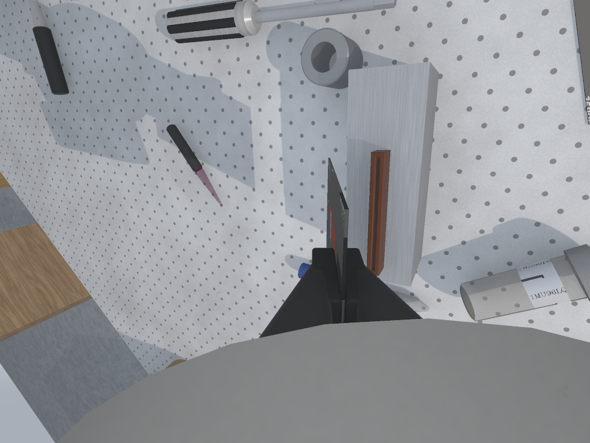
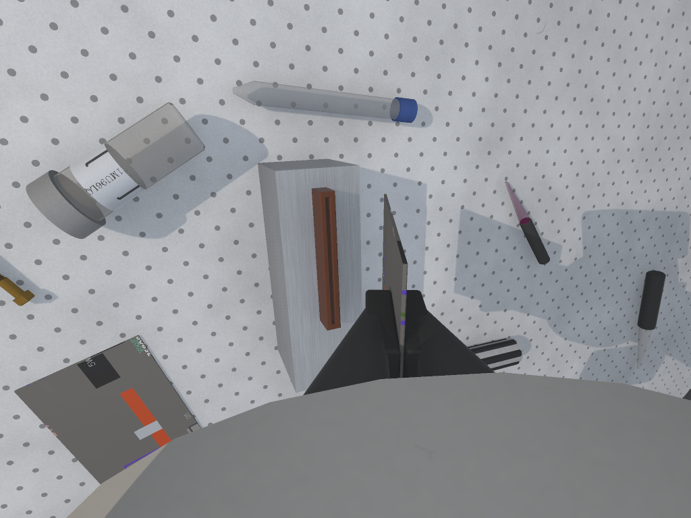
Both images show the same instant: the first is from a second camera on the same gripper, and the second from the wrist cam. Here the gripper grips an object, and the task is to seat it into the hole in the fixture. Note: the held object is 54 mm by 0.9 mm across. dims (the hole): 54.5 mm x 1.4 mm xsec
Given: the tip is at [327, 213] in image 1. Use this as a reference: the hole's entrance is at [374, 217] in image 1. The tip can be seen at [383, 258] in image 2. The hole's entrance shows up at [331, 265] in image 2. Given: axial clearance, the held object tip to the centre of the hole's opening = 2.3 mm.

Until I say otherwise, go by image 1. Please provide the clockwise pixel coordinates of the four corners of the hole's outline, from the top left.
[376, 159], [379, 160], [373, 269], [371, 268]
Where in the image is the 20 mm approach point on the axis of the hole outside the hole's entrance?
[362, 230]
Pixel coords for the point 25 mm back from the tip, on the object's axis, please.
[330, 231]
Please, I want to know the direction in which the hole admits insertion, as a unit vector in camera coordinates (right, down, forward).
[0.45, -0.28, 0.85]
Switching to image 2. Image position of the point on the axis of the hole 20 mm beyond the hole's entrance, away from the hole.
[349, 282]
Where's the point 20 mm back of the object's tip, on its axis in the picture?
[385, 275]
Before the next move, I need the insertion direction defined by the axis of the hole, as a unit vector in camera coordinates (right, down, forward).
[-0.39, -0.31, 0.87]
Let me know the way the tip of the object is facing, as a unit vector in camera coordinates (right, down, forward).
[0.04, -0.32, 0.95]
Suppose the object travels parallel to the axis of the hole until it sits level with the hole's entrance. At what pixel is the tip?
[381, 256]
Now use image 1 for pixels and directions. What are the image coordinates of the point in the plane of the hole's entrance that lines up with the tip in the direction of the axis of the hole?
[329, 212]
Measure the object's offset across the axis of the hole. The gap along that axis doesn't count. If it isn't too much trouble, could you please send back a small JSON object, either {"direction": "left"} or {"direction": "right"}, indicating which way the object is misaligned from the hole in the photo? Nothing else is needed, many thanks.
{"direction": "left"}
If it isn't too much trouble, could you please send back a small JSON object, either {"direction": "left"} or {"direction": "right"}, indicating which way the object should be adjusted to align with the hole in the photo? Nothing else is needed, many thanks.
{"direction": "right"}
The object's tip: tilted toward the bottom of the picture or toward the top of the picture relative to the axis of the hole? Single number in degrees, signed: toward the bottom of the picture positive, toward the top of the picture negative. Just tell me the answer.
0
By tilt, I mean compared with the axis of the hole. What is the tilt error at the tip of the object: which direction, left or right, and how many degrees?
Left, 25°
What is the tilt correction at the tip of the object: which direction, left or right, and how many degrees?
Right, 25°
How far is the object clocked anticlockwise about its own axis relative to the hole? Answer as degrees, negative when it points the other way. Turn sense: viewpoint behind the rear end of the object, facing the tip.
-1
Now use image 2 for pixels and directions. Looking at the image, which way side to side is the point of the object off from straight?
Right
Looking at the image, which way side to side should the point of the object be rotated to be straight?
Left
